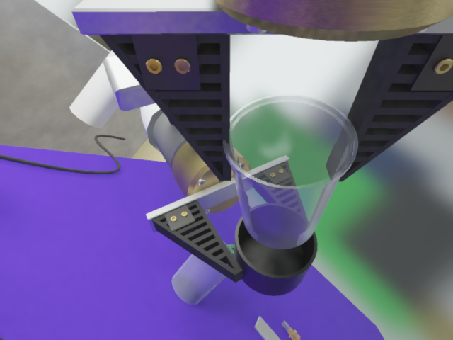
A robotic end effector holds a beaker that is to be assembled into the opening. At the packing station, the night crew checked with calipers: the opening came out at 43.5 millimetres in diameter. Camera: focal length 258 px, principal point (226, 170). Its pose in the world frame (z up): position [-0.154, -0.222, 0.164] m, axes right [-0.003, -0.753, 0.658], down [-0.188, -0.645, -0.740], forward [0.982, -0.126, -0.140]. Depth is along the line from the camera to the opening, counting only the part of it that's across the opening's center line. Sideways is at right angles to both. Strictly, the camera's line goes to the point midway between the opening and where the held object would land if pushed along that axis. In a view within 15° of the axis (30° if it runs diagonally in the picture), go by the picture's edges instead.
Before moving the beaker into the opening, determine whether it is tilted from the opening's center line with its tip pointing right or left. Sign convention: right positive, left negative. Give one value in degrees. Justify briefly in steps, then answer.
Tip at (279, 213)
50 mm back along its center line: (285, 154)
If it were straight, that would be at (296, 147)
The difference has a component of 9.0 px left
At about 2.53 px/mm, that's 9.0 / 2.53 = 3.6 mm
Its rear end leans asin(3.6 / 50) = 4° that way, so its tip points right
Final answer: 4

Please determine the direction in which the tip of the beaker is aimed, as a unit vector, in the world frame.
[0.66, -0.57, -0.49]

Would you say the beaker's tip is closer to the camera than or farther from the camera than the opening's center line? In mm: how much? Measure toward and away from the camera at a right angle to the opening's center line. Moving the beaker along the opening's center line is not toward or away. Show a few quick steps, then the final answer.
Tip at (279, 213), opening at (275, 236)
Gap along the axis ≈ 13.7 mm
Pushed straight in, it lands at (275, 226)
Its miss has a component of 9.8 px farther from the camera
Scale that way ≈ 1.5 px/mm
Offset = 9.8 / 1.5 = 6.5 mm
Final answer: farther, 6.5 mm

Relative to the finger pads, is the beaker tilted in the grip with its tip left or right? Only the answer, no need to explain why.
right

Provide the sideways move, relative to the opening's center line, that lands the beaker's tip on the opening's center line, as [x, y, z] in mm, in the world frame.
[-5.3, -2.0, -3.6]

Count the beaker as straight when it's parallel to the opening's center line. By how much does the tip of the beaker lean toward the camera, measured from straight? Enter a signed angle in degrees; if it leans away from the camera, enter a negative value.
-6°

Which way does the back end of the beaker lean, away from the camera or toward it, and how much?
Toward the camera, 6 degrees.

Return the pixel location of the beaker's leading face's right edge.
(316, 223)

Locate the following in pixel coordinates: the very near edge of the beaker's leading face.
(270, 247)

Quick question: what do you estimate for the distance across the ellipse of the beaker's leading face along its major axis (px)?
74 px

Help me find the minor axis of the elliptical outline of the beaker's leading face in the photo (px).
64 px

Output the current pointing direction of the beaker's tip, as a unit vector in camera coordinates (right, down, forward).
[0.11, 0.61, 0.79]
